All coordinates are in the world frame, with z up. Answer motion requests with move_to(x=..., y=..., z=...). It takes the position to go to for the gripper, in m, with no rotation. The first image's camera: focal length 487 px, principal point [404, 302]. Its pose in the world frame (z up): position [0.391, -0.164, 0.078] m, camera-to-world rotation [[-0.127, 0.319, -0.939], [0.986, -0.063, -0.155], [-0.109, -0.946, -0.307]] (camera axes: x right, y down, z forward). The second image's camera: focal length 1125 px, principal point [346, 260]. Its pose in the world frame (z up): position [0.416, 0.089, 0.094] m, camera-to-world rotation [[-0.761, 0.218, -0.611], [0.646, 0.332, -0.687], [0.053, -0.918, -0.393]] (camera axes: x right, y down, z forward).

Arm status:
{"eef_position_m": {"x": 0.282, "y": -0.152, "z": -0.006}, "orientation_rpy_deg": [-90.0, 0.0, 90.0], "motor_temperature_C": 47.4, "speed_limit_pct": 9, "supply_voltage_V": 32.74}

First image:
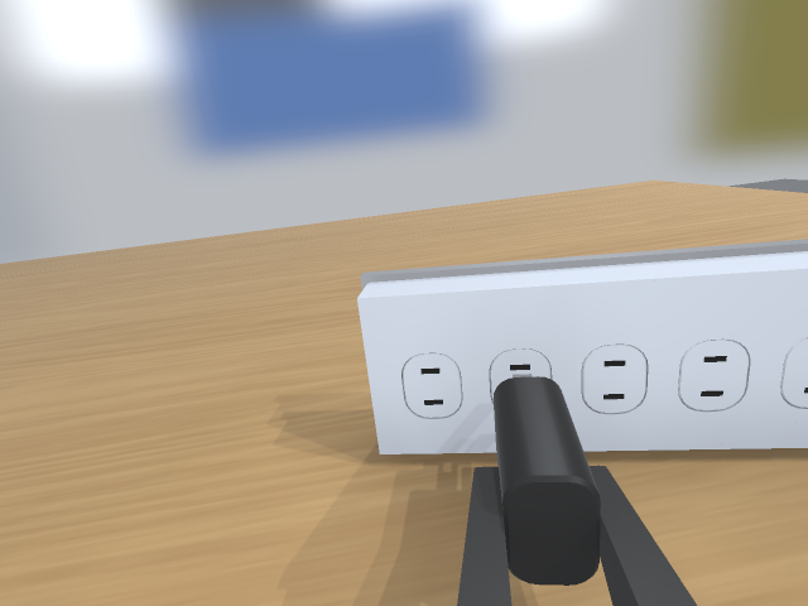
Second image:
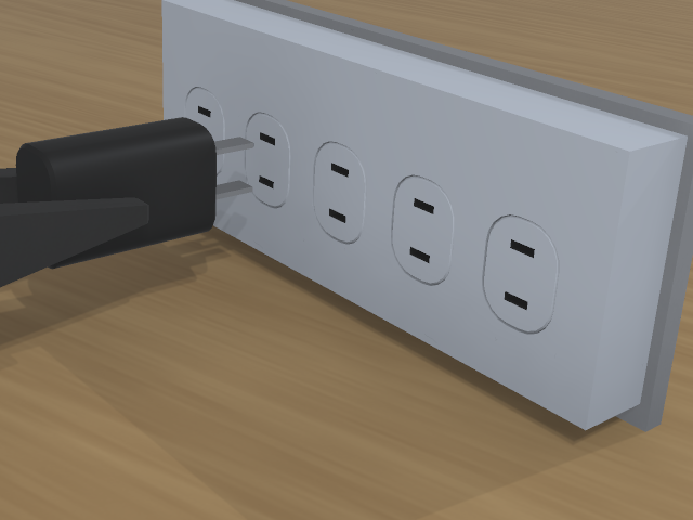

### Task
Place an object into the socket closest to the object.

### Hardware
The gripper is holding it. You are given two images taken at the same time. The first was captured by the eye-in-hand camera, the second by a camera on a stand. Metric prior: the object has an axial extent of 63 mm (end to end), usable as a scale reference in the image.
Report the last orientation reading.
[-90.0, 0.0, 90.0]
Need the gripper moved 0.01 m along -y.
move_to(x=0.282, y=-0.162, z=-0.006)
